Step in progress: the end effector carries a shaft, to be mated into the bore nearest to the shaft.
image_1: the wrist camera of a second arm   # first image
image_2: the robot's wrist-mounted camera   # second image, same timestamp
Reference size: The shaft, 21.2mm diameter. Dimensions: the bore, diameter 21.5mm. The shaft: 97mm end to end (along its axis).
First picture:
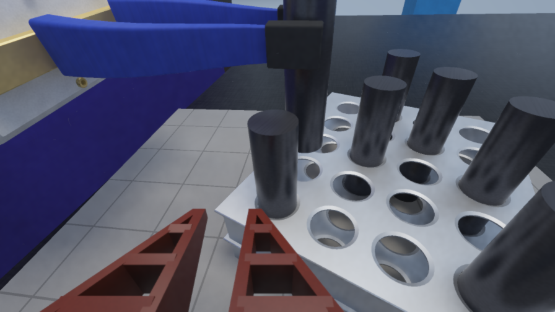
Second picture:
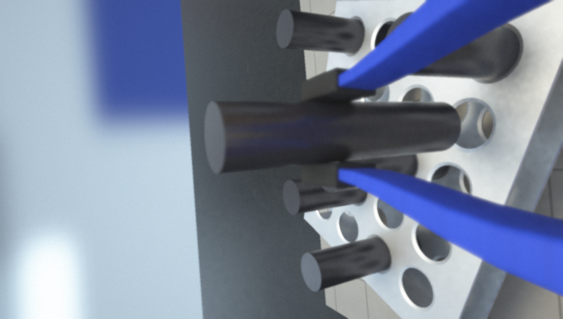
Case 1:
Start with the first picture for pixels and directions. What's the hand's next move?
It's lined up and straight, so push it straight in.
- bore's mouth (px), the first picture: (302,168)
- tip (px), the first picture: (304,142)
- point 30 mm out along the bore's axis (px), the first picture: (304,127)
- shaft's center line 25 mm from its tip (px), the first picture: (305,102)
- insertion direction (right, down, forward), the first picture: [0.04, 0.79, 0.62]
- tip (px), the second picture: (437,126)
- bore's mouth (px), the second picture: (467,125)
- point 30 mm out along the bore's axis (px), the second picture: (421,127)
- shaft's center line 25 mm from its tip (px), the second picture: (394,128)
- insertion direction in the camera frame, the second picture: [0.89, -0.08, 0.45]
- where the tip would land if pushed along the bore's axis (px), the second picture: (467,125)
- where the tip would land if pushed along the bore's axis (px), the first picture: (302,168)
